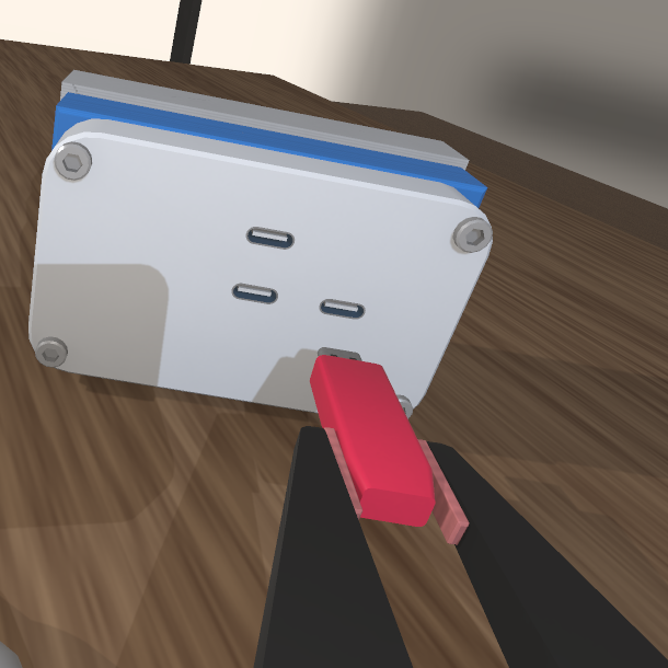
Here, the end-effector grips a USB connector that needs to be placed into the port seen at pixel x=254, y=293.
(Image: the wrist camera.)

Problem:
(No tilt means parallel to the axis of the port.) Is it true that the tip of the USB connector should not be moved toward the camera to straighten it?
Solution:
No

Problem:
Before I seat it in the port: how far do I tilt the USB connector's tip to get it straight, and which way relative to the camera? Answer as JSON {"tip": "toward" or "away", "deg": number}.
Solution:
{"tip": "toward", "deg": 3}

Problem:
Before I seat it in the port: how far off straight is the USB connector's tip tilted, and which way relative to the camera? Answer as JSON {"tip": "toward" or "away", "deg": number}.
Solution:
{"tip": "away", "deg": 3}

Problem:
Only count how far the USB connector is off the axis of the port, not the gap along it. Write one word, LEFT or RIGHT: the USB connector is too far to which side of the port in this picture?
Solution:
RIGHT

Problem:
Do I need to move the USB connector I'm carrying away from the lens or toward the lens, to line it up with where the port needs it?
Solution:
I need to move it toward the lens.

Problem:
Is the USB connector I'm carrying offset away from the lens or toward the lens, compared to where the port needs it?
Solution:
It's offset away from the lens.

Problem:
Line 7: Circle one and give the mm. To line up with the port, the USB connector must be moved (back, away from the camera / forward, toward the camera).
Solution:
Forward, toward the camera, 13.6 mm
